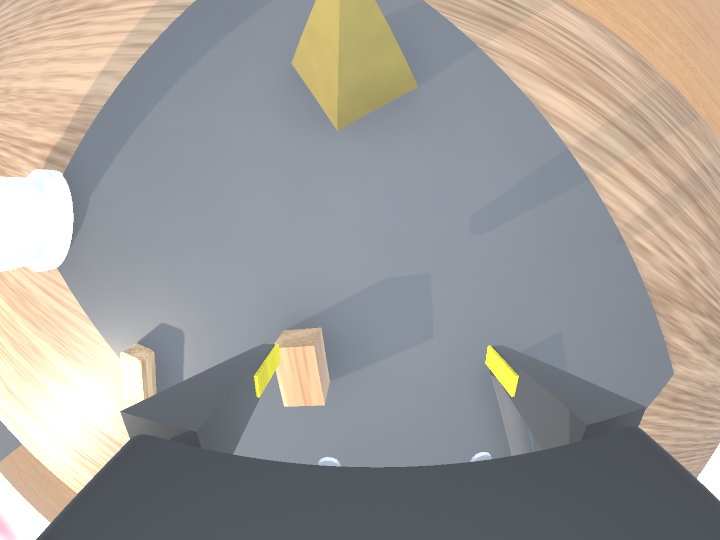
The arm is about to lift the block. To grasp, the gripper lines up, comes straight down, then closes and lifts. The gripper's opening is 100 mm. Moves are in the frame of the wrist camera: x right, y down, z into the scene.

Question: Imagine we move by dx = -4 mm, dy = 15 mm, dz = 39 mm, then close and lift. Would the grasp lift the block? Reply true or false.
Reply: false

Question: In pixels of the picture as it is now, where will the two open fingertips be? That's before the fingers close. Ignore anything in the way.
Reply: (290, 359) and (455, 361)

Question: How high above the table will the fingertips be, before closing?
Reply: 11 mm

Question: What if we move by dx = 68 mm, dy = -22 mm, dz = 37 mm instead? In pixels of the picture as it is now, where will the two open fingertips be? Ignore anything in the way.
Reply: (411, 301) and (557, 299)

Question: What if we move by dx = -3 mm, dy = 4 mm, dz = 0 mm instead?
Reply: (273, 360) and (479, 361)
